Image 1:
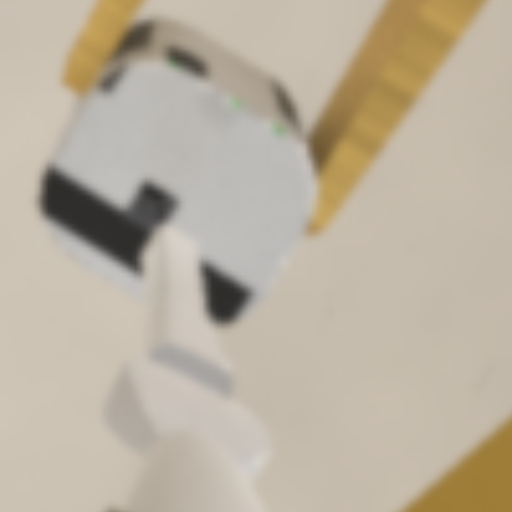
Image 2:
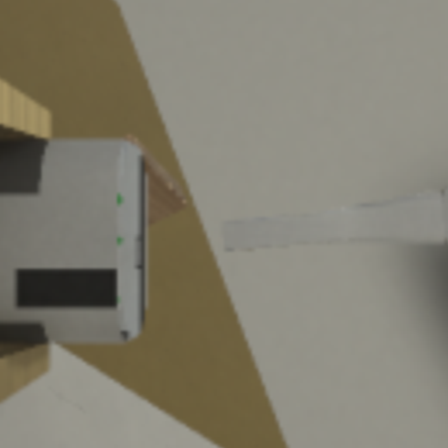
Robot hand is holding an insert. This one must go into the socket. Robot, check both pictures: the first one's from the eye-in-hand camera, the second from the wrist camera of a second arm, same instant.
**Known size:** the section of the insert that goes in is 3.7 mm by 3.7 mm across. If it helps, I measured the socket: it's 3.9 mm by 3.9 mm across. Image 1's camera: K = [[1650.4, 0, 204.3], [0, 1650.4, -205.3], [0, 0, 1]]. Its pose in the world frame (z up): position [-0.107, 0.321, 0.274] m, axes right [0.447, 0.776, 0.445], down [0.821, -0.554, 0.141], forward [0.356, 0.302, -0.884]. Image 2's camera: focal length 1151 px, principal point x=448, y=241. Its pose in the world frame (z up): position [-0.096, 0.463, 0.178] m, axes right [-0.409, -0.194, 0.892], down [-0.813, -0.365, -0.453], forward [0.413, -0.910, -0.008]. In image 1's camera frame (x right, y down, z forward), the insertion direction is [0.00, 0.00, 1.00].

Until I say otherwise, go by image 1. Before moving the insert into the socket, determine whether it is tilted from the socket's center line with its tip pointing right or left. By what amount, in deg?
Left, 3°

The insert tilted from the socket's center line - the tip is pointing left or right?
Left

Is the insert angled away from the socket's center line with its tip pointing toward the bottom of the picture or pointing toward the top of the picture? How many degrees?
Up, 5°

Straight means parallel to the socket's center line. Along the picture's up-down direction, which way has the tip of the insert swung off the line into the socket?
Upward

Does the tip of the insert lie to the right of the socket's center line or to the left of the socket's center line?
Right

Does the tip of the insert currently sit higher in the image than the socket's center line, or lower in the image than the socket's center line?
Lower

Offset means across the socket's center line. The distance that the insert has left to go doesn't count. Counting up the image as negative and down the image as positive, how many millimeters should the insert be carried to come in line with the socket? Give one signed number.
-1.1 mm

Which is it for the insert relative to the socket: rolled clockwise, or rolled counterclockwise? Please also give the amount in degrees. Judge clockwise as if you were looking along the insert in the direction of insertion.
Unclear from this view: somewhere between 2° clockwise and 28° counterclockwise. I'd look again from closer, or from another side.
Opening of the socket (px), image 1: x=152, y=207
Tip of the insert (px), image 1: x=169, y=250
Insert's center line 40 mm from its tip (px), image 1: x=191, y=483
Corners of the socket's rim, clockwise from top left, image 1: x=145, y=178, x=181, y=200, x=159, y=236, x=123, y=214
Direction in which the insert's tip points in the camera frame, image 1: [-0.06, -0.09, 0.99]
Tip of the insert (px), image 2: x=223, y=236
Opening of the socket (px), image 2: x=138, y=253
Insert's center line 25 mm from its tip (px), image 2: x=424, y=217
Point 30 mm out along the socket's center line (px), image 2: x=384, y=252
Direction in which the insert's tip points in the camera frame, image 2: [-0.98, 0.09, -0.16]
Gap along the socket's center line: 10.2 mm
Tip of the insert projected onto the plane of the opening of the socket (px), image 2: x=138, y=235
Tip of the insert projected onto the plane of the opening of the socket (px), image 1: x=171, y=219

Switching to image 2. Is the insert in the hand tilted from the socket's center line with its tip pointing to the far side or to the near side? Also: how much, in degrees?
Near side, 2°

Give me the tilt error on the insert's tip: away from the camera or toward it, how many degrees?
Toward the camera, 2°
